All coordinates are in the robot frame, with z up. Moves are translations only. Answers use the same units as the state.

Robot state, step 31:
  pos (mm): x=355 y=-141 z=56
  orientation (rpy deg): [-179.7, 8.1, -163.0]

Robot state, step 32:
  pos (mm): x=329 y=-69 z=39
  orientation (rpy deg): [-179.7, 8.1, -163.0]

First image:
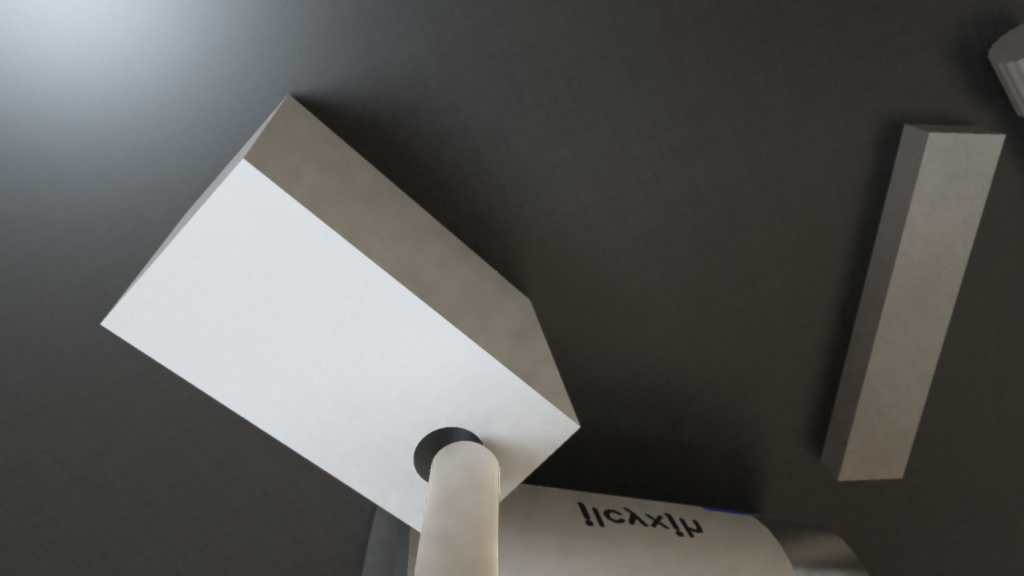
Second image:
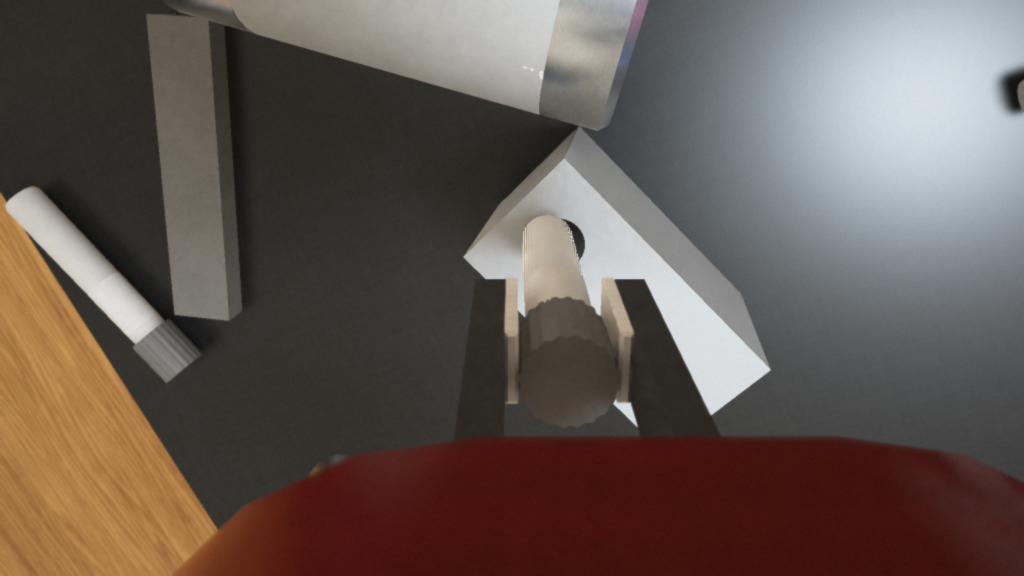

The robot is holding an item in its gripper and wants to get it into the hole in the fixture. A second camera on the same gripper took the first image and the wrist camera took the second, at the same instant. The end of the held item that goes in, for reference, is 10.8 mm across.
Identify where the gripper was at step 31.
x=355 y=-141 z=56

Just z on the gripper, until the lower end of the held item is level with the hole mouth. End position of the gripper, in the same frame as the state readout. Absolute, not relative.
x=329 y=-69 z=38
